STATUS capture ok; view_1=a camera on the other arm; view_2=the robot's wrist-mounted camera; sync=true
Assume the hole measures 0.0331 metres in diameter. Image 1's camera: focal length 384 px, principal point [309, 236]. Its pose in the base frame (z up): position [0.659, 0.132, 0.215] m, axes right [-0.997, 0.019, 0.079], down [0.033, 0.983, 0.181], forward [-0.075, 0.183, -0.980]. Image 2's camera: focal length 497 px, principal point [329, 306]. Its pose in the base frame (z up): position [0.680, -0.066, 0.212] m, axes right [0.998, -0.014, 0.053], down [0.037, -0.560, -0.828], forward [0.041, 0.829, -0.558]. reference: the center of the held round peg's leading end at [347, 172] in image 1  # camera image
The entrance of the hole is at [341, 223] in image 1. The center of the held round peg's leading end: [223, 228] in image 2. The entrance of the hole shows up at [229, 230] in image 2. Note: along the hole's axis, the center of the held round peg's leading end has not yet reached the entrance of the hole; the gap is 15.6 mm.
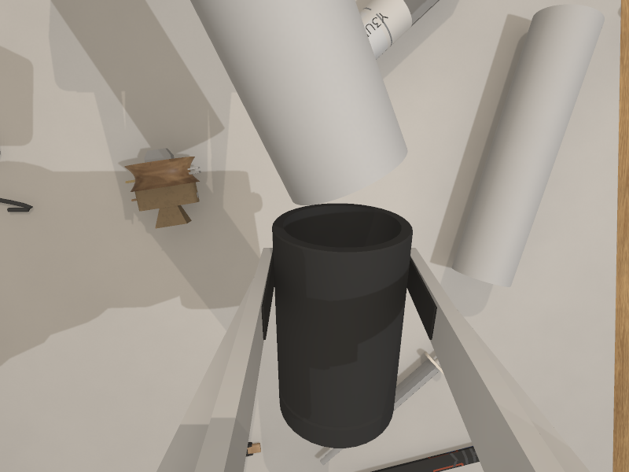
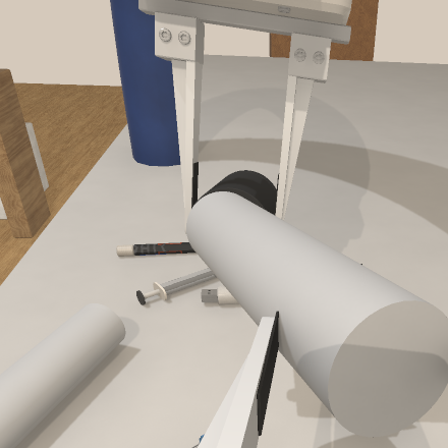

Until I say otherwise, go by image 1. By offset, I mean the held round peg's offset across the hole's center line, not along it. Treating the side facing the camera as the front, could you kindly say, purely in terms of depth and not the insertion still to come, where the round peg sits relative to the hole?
In front of it
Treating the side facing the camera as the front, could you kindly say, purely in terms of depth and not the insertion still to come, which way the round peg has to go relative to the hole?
Toward the back
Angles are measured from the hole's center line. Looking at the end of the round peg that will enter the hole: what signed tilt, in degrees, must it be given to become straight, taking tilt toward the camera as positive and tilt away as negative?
5°
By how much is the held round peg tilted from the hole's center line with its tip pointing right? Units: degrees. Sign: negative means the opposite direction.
24
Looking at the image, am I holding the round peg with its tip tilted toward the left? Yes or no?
No
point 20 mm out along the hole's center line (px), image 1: [343, 152]
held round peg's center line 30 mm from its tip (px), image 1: [296, 55]
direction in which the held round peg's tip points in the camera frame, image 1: [0.42, 0.82, 0.39]
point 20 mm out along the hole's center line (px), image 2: [222, 240]
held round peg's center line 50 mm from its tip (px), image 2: [260, 258]
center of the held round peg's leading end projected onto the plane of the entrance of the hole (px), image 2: [228, 220]
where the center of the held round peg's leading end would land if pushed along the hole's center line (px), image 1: [345, 229]
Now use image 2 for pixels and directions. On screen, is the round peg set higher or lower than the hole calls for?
higher
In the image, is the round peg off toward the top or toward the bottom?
Top
